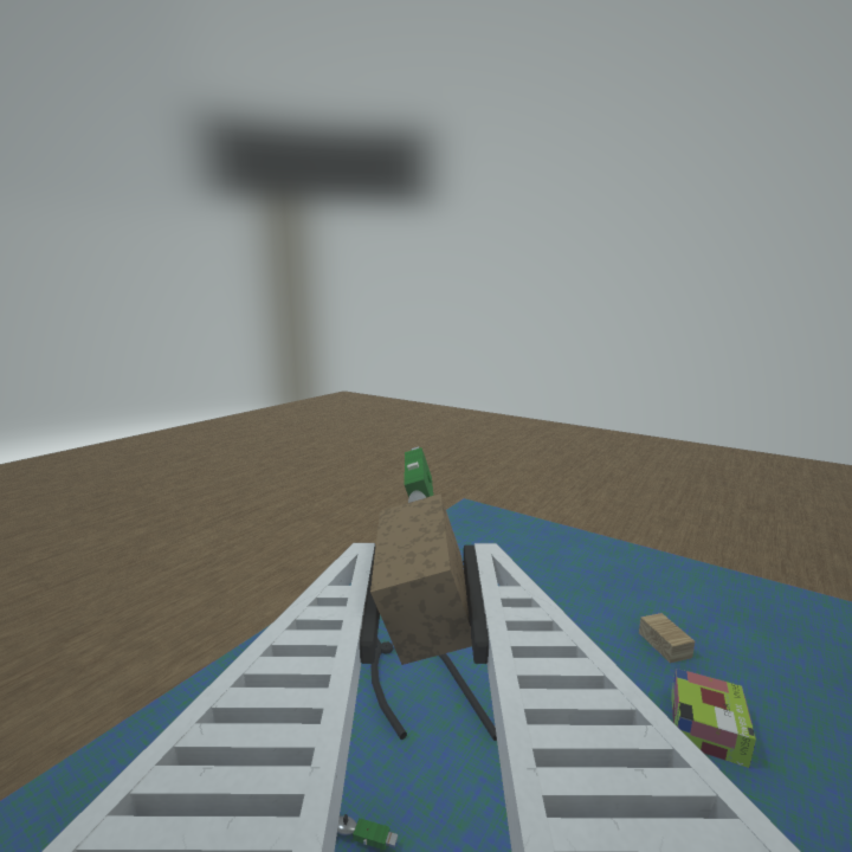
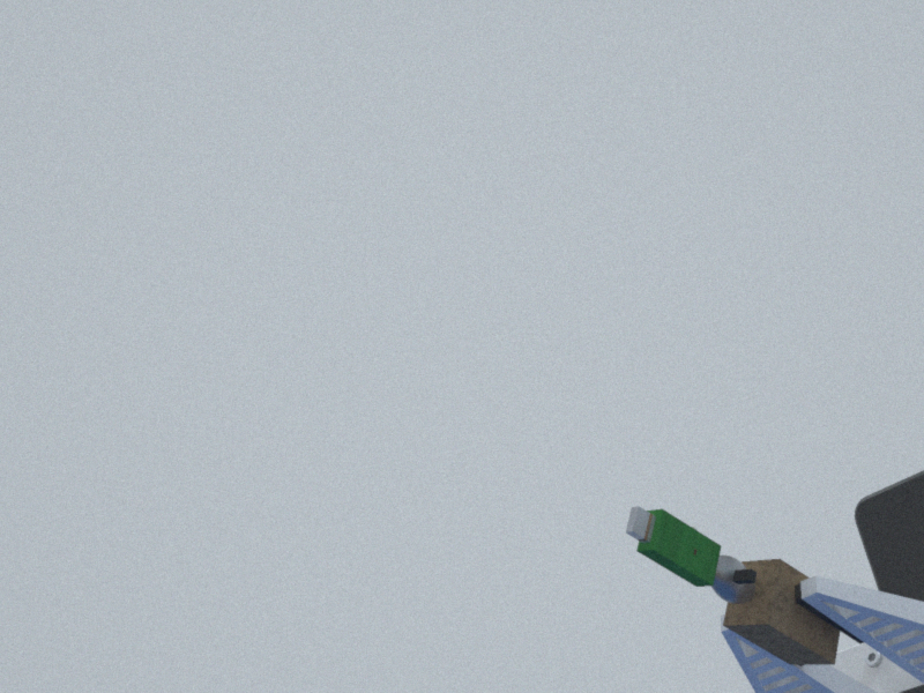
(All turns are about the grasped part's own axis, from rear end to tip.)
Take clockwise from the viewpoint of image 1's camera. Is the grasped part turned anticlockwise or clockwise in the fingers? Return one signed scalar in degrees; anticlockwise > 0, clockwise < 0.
17
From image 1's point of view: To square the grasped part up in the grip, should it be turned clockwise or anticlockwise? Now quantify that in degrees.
17 degrees clockwise
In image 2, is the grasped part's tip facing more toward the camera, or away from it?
toward
